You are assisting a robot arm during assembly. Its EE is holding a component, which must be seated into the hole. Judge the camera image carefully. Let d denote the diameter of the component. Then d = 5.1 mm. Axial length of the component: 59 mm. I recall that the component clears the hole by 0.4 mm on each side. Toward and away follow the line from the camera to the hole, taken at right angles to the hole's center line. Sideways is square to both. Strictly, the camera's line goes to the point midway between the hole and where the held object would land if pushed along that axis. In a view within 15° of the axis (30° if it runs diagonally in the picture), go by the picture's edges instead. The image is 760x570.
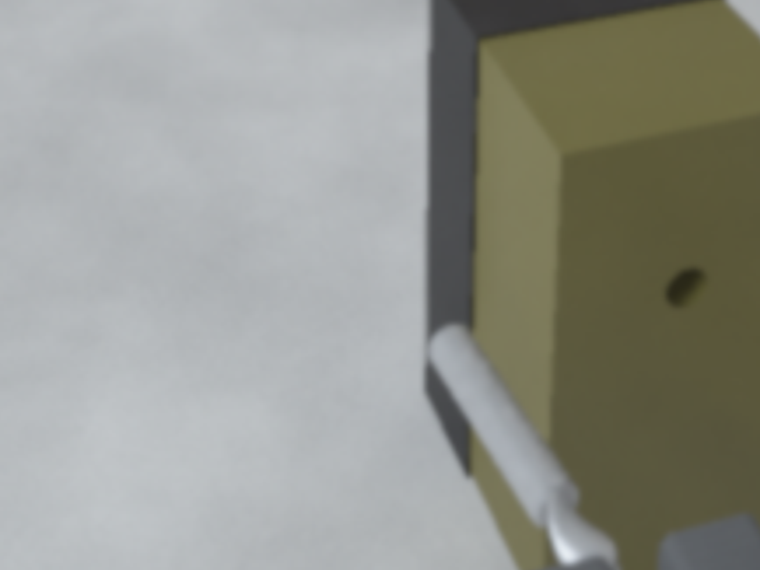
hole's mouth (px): (686, 288)
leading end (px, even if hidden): (448, 342)
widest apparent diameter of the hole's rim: 48 px
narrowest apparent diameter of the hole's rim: 34 px
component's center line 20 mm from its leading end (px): (527, 462)
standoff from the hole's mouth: 11 mm
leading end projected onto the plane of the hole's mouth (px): (418, 284)

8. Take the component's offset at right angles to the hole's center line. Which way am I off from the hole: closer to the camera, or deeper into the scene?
Closer to the camera.

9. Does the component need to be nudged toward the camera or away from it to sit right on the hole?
Away from it

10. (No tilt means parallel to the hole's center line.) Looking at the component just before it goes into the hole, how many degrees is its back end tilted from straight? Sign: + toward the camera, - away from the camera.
-2°

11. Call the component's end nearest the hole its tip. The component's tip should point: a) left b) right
b

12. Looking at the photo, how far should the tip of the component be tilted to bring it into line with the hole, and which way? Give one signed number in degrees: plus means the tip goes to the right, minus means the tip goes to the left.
4°
